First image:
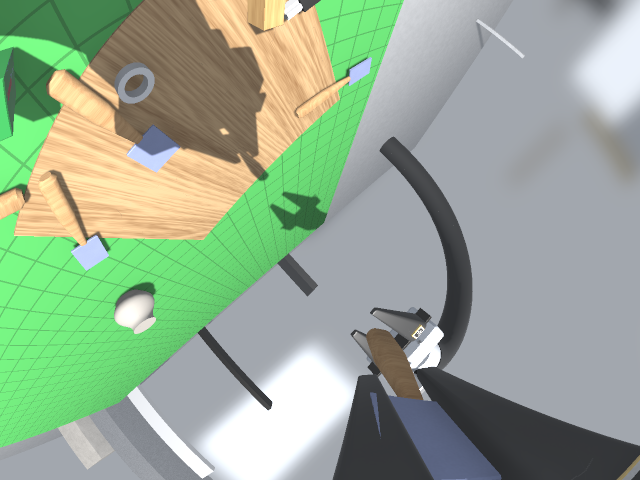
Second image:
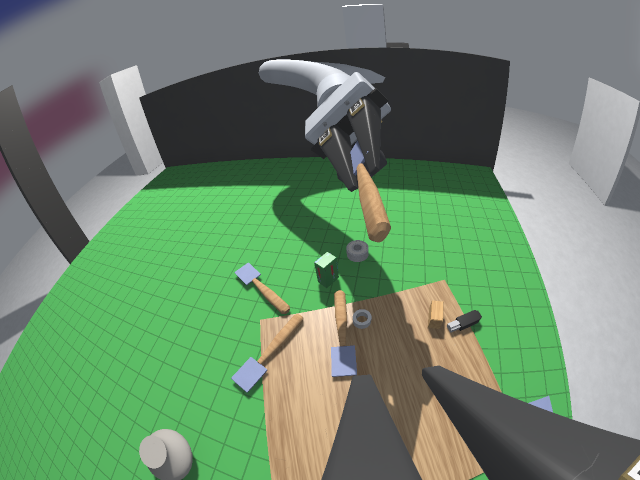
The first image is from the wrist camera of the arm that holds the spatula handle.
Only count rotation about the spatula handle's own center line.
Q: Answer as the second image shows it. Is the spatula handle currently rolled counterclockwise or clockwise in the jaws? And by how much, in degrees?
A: 15.9 deg counterclockwise

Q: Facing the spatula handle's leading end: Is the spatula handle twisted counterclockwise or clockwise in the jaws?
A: counterclockwise
